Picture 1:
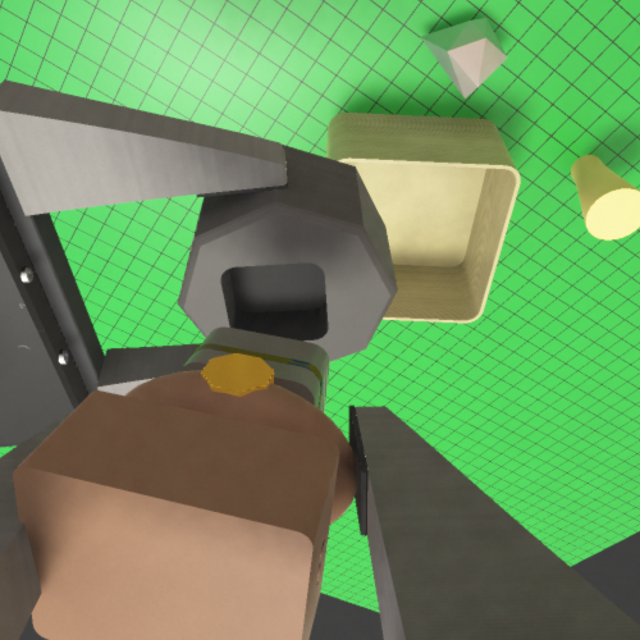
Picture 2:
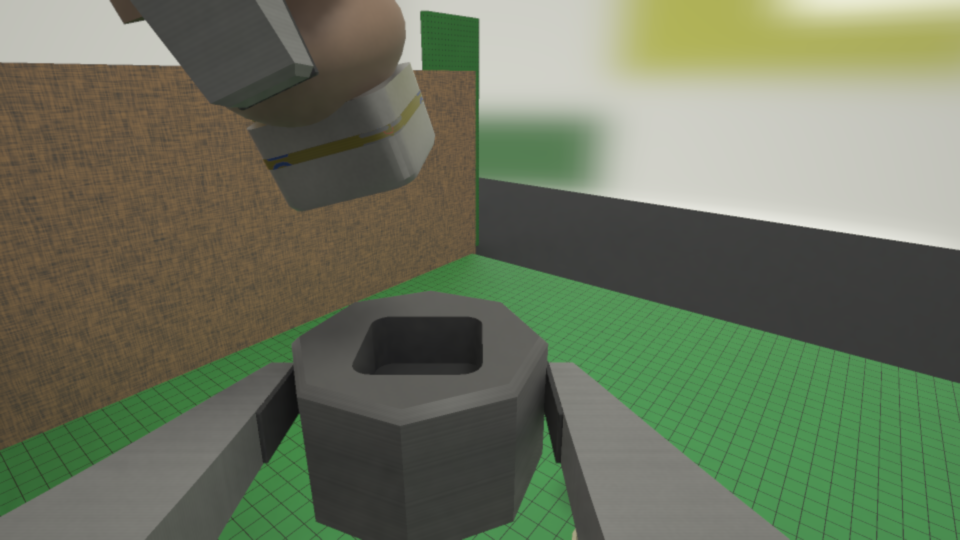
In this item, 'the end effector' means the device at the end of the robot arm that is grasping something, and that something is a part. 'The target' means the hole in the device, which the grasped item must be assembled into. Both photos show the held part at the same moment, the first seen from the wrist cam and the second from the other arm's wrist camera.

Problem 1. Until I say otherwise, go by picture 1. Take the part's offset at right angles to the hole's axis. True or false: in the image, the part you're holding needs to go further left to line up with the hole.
False
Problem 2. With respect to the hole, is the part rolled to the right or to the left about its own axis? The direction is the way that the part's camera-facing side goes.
Right
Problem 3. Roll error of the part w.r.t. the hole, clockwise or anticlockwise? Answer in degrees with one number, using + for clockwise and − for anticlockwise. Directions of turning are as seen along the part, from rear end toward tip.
+8
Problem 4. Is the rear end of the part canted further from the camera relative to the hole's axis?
No
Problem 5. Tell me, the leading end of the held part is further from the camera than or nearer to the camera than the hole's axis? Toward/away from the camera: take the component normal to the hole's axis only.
Nearer
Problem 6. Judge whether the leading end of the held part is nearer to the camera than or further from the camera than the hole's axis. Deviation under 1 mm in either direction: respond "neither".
Nearer
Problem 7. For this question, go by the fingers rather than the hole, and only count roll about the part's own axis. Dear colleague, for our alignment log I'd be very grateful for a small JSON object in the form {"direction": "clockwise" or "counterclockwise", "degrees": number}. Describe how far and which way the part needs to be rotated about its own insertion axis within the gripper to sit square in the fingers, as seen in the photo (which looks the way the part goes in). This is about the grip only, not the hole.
{"direction": "counterclockwise", "degrees": 6}
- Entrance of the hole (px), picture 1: (276, 305)
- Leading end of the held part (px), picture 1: (266, 386)
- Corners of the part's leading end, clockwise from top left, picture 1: (213, 324), (329, 346), (317, 445), (210, 422)
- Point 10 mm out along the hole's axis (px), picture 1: (275, 327)
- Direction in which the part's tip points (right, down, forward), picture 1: [0.22, -0.39, 0.89]
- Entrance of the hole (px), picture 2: (422, 342)
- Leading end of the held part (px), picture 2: (368, 173)
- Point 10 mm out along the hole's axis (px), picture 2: (420, 306)
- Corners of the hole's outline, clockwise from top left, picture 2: (374, 316), (482, 316), (483, 374), (347, 374)
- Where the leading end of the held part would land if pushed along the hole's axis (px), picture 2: (381, 341)
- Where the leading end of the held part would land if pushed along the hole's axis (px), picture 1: (273, 277)
